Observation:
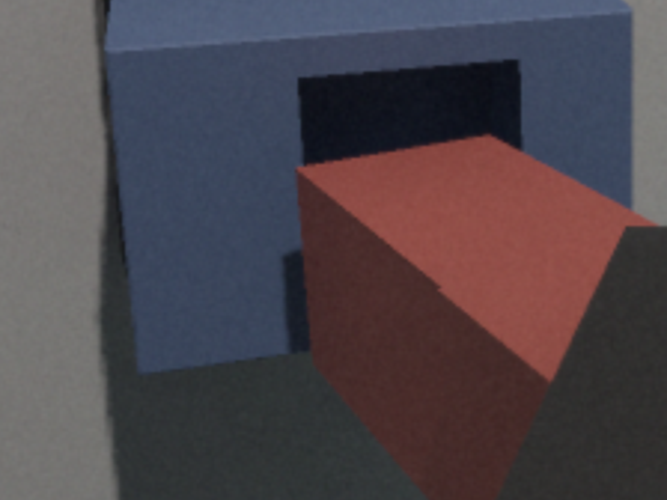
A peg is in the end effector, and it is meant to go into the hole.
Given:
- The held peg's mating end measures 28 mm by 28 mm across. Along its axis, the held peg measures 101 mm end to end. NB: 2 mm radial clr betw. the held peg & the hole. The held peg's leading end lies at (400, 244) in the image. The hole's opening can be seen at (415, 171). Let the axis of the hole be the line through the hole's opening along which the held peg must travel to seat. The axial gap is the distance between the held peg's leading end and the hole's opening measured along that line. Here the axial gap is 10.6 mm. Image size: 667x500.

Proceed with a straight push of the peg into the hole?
No. Tilt the peg's tail end 12° left, pivoting on its tip. Move the peg 6.0 mm right and 5.1 mm to the near side. Then guide it straight in.
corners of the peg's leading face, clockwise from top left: (302, 173), (479, 142), (490, 310), (318, 350)
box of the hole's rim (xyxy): [297, 58, 524, 285]
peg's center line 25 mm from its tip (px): (465, 297)
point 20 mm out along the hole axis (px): (438, 221)
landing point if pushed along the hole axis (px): (389, 217)
